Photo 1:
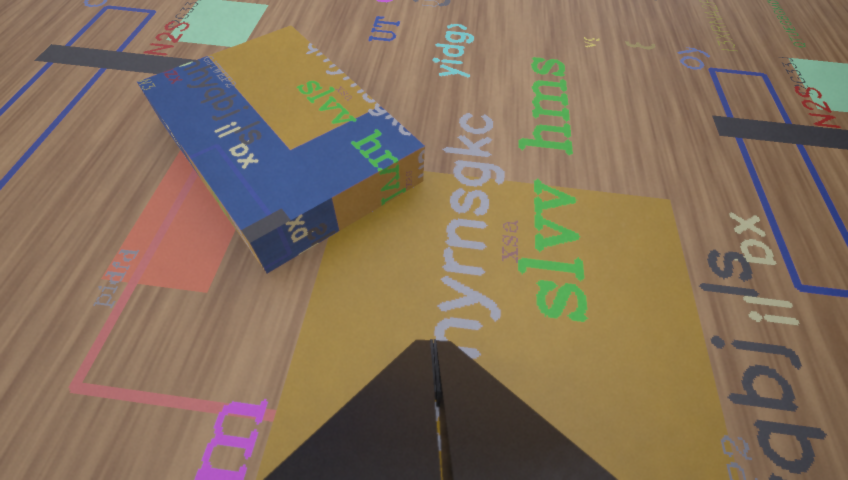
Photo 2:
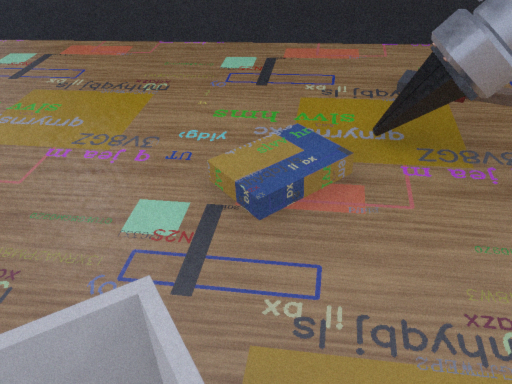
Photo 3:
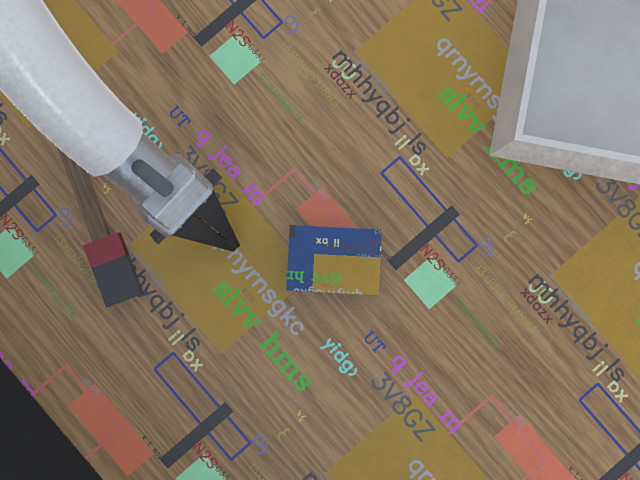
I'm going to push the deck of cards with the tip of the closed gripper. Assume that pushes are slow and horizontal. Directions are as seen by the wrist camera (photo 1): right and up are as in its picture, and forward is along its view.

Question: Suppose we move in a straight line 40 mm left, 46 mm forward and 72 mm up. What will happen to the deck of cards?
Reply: It slides, and turns counterclockwise by about 15° (seen from above).
